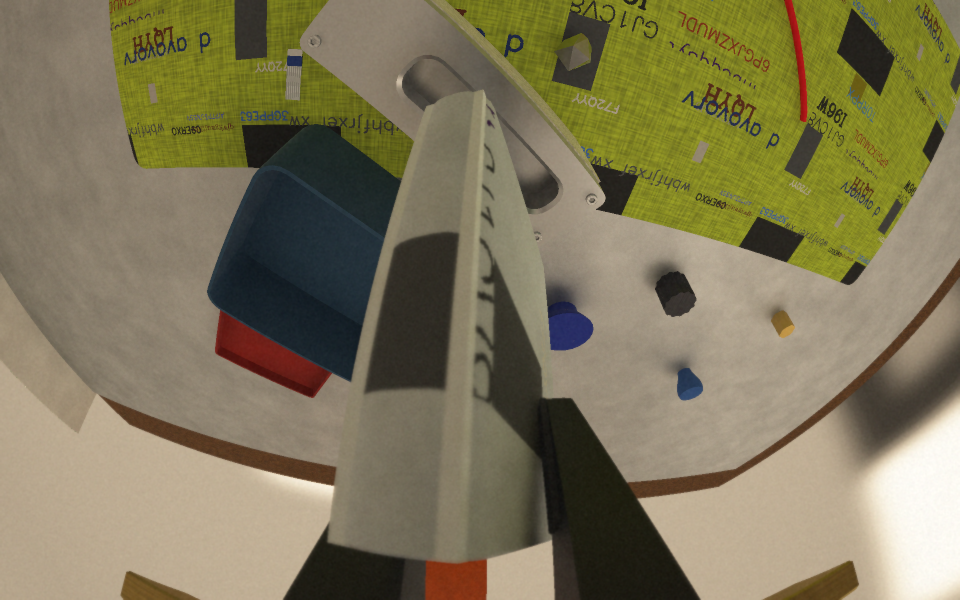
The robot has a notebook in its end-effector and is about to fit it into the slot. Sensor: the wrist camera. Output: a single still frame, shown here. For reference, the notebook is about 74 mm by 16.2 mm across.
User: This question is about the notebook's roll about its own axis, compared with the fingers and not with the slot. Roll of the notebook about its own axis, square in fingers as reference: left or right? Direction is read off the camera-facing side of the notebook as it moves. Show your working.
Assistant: Across its leading end, its midline runs from [470, 212] to [524, 200]
Square in the fingers, that would run from [469, 206] to [525, 206]
So it's rolled about 16° left
=> left

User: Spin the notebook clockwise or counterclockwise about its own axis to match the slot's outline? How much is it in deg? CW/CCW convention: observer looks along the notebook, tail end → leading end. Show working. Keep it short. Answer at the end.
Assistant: Across its leading end, its midline runs from [470, 212] to [524, 200]
Matched to the slot, that would run from [477, 219] to [518, 192]
So it's rolled about 26° clockwise
=> counterclockwise, 26°

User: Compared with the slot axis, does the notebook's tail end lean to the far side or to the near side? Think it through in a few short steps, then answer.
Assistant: Leading end at [497, 206]
50 mm back along its center line: [496, 365]
If it were straight, that would be at [503, 343]
The difference has a component of 24.7 px to the far side
At about 2.94 px/mm, that's 24.7 / 2.94 = 8.4 mm
Its tail end leans asin(8.4 / 50) = 10° that way, so its leading end points to the near side
=> far side

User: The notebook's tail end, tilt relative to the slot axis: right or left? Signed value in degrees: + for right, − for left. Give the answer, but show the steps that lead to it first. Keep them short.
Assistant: Leading end at [497, 206]
50 mm back along its center line: [496, 365]
If it were straight, that would be at [503, 343]
The difference has a component of 7.0 px left
At about 5.01 px/mm, that's 7.0 / 5.01 = 1.4 mm
Its tail end leans asin(1.4 / 50) = 2° that way, so its leading end points right
=> -2

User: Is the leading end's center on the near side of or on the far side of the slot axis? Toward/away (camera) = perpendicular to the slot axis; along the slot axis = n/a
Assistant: far side

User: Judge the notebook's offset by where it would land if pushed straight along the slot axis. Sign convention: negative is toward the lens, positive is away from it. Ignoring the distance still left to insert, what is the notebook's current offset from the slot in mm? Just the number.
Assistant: 7.8

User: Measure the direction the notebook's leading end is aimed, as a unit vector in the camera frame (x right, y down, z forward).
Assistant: [0.03, -0.82, 0.57]

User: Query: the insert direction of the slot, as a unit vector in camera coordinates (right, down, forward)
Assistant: [0.01, -0.71, 0.70]

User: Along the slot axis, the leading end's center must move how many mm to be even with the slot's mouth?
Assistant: 34.7 mm

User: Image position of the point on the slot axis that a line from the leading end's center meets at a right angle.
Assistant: [486, 182]
